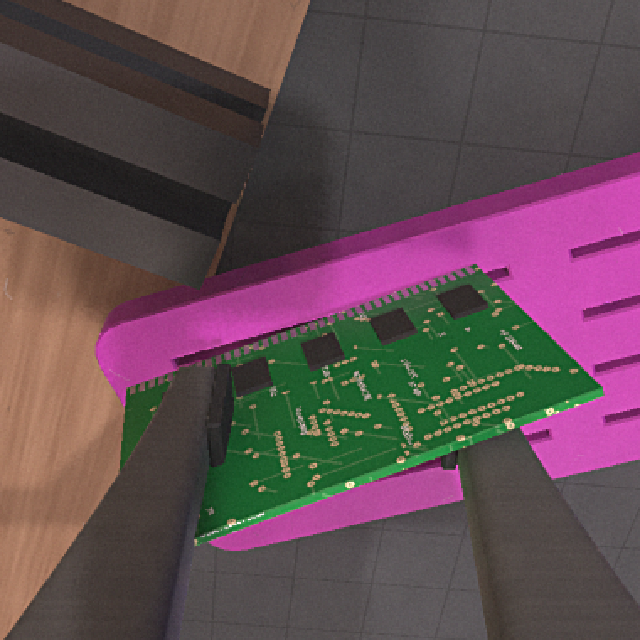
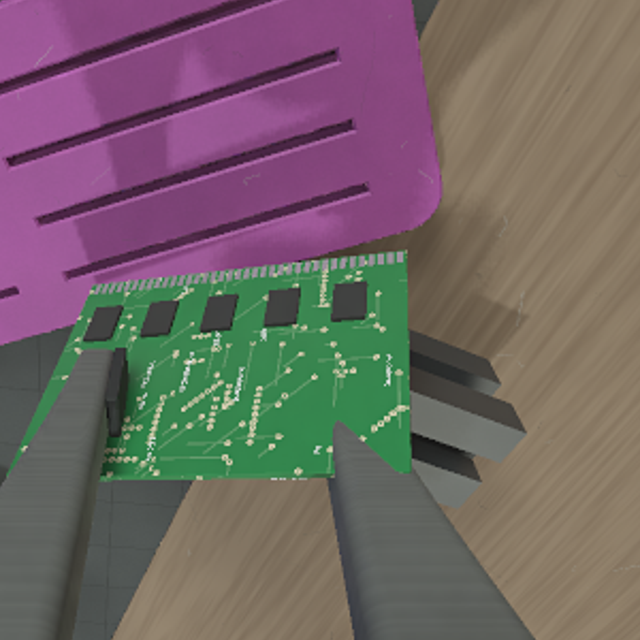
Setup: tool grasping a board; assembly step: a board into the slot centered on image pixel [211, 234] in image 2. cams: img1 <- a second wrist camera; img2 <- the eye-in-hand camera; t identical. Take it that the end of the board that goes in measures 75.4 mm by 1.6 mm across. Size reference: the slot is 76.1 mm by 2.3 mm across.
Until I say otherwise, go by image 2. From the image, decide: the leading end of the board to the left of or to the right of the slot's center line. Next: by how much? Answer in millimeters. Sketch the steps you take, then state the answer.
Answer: Leading end at (239, 270), slot at (211, 234)
Gap along the axis ≈ 9.7 mm
Pushed straight in, it lands at (238, 250)
Its miss has a component of 26.5 px to the right
Scale that way ≈ 4.15 px/mm
Offset = 26.5 / 4.15 = 6.4 mm
So: right, 6.4 mm

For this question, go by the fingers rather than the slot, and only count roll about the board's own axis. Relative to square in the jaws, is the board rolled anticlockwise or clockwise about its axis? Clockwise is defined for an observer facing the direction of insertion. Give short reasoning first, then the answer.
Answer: Across its leading end, its midline runs from (100, 286) to (399, 253)
Square in the fingers, that would run from (89, 252) to (397, 290)
So it's rolled about 17° anticlockwise
So: anticlockwise

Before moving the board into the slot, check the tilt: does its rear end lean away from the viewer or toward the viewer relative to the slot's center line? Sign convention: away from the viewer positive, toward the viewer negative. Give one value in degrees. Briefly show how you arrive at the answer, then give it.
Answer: If it were straight, the board would be seen about 31° from end-on
It's seen about 42° from end-on
Its rear end leans 42 - 31 = 11° away from the viewer, so its leading end points toward the viewer
So: +11

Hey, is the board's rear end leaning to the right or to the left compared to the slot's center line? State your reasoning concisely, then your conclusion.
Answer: Leading end at (239, 270)
50 mm back along its center line: (196, 449)
If it were straight, that would be at (248, 418)
The difference has a component of 52.8 px to the left
At about 5.65 px/mm, that's 52.8 / 5.65 = 9.3 mm
Its rear end leans asin(9.3 / 50) = 11° that way, so its leading end points to the right
So: left

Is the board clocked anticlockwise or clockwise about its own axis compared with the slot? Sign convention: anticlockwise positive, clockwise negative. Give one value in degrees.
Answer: -2

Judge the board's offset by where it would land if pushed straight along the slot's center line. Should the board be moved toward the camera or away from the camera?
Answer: toward the camera
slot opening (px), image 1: (335, 319)
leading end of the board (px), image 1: (304, 328)
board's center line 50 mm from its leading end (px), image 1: (353, 458)
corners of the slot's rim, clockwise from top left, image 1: (176, 359), (503, 269), (505, 278), (180, 367)
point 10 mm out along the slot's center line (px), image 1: (336, 346)
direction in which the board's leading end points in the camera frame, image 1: [-0.18, -0.37, 0.91]
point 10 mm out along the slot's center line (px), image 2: (210, 254)
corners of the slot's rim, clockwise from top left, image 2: (67, 272), (362, 185), (364, 194), (71, 279)
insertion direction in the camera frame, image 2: [0.00, -0.54, 0.84]
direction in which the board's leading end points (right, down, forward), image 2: [0.18, -0.68, 0.71]
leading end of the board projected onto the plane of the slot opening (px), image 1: (305, 302)

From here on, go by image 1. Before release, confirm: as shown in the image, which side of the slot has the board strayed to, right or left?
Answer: Left

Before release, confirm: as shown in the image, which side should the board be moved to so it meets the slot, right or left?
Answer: Right
